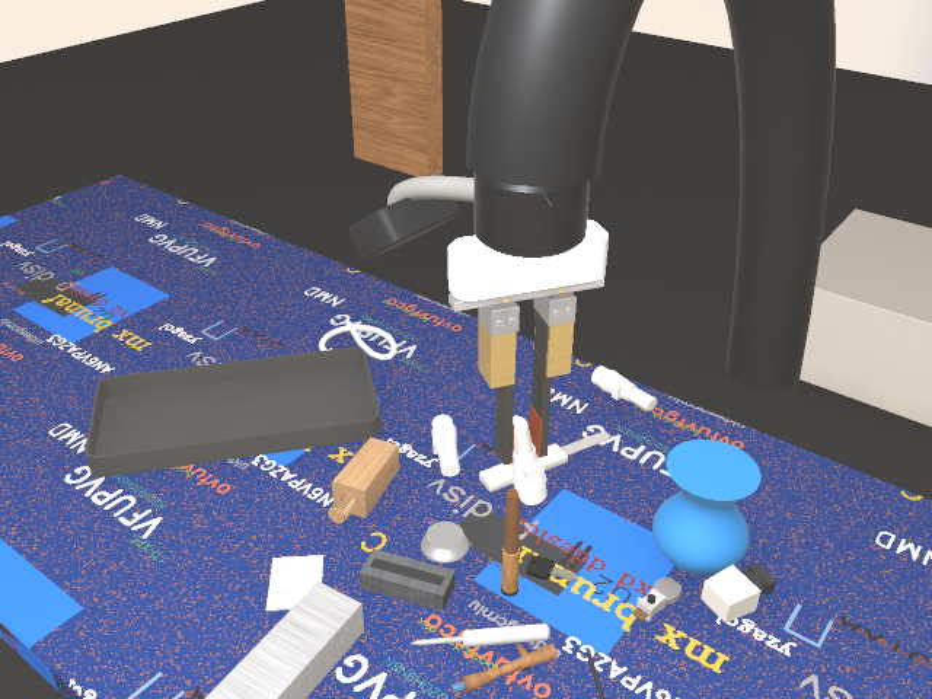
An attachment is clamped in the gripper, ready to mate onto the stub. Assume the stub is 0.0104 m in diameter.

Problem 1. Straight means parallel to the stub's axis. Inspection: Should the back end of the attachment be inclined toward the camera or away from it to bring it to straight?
The back end should be inclined 5° away from the camera.

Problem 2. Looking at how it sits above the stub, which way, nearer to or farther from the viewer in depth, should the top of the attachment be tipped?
Away from the viewer

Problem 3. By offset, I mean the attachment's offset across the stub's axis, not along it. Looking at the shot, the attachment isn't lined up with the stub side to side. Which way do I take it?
Left

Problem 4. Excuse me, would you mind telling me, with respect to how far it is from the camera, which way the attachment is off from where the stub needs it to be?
Too near the camera

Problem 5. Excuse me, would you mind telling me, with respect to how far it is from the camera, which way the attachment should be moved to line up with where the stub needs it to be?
Farther from the camera

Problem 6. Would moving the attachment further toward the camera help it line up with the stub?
No

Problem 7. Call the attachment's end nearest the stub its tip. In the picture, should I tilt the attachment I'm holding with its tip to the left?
Yes
